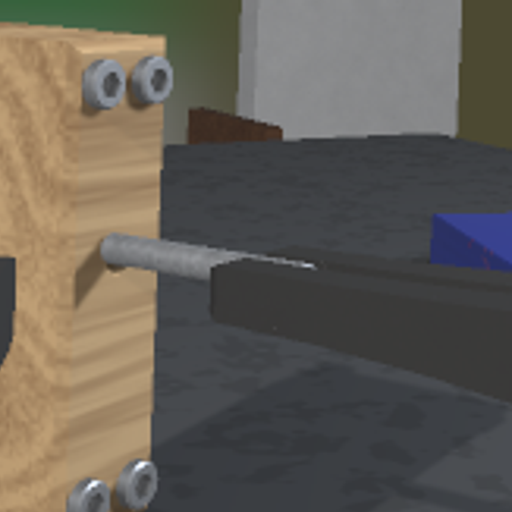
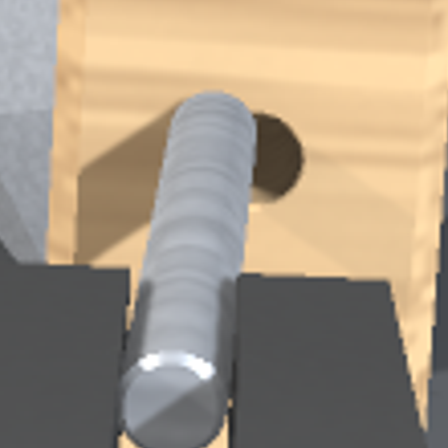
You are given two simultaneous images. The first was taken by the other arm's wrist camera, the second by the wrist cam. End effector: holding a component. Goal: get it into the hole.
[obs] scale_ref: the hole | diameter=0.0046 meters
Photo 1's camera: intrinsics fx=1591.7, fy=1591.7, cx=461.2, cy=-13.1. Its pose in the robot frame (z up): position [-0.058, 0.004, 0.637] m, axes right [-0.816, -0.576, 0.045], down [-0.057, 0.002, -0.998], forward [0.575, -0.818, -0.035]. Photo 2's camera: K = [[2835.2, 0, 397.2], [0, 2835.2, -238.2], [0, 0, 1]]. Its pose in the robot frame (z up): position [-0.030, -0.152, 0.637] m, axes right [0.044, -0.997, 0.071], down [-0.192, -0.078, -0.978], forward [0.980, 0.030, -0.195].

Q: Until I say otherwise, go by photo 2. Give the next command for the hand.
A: Shift the component 2 mm right and 2 mm to the far side. Then slide it straight in.
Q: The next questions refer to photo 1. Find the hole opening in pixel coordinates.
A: (118, 256)
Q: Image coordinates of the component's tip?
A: (110, 247)
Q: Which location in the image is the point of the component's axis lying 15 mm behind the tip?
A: (196, 262)
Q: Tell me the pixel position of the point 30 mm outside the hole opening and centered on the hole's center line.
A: (302, 290)
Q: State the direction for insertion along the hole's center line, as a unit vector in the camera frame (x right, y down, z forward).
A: [-0.87, -0.06, 0.49]
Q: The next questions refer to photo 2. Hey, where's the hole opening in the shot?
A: (253, 161)
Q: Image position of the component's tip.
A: (213, 130)
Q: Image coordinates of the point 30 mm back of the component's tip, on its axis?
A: (175, 377)
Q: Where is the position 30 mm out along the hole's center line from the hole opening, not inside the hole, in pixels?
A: (254, 431)
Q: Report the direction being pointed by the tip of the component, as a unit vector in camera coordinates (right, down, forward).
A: [-0.02, -0.18, 0.98]
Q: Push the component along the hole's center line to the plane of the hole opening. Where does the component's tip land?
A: (213, 128)
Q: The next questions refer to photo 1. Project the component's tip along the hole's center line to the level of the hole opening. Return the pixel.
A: (108, 247)
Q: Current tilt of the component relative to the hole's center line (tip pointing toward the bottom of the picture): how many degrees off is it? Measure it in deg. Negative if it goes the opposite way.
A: 0.6
